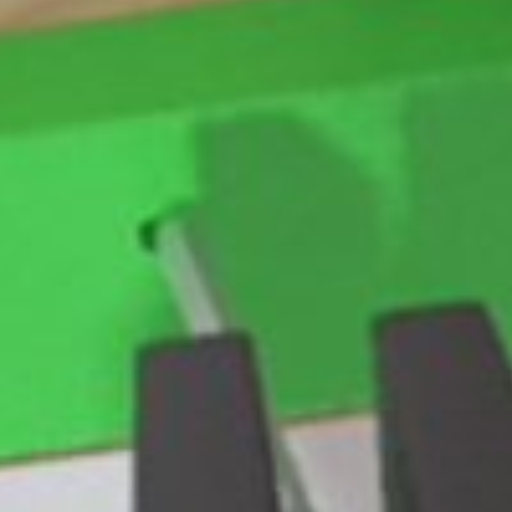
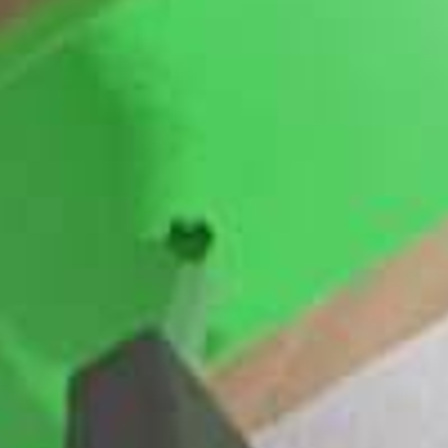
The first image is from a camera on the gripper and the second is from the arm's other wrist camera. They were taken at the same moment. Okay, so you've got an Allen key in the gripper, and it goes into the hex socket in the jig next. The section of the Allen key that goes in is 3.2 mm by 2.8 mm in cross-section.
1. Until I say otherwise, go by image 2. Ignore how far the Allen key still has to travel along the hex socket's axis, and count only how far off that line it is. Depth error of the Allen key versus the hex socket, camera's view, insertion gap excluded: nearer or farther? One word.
farther
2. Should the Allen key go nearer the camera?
Yes
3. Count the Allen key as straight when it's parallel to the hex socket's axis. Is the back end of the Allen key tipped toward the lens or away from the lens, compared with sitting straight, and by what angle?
Away from the lens, 3°
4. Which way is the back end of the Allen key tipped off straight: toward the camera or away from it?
The back end is tipped away from the camera.
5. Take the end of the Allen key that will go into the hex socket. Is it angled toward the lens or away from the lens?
Toward the lens
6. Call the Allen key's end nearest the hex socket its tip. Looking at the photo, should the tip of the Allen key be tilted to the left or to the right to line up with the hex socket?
To the left.
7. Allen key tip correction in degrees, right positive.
-6
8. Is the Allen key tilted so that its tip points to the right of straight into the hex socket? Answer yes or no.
yes
